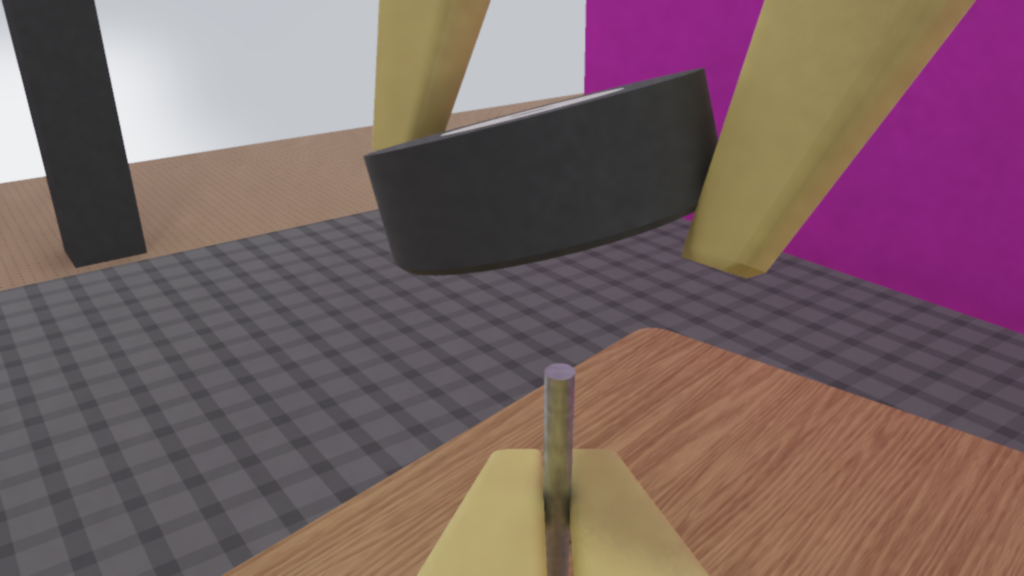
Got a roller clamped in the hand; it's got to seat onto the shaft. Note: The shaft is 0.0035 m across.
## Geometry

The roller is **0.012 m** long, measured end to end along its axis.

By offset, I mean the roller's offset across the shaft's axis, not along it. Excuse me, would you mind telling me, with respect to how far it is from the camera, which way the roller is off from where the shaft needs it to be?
Too far from the camera
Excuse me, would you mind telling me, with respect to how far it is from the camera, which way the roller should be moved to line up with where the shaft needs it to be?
Nearer the camera
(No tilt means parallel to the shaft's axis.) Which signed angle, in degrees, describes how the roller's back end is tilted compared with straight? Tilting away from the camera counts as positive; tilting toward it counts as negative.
+13°
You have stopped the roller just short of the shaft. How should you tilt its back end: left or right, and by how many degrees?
Right, 15°
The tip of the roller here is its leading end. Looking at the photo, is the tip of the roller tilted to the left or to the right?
To the right.
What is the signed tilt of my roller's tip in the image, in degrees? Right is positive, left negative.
15°
